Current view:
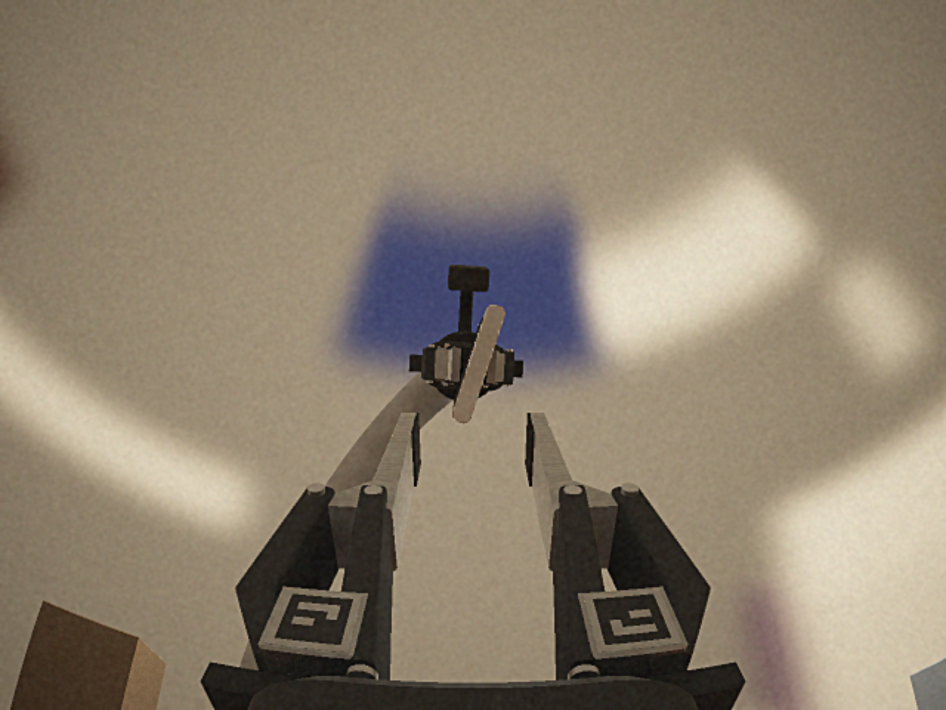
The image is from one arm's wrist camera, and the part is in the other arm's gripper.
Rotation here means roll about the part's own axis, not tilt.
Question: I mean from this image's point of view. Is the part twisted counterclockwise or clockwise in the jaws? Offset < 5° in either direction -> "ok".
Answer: Clockwise
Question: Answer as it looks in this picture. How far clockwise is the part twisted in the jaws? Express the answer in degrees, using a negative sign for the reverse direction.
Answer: 15
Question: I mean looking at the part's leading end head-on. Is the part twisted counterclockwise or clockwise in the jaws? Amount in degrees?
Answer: Clockwise, 15°
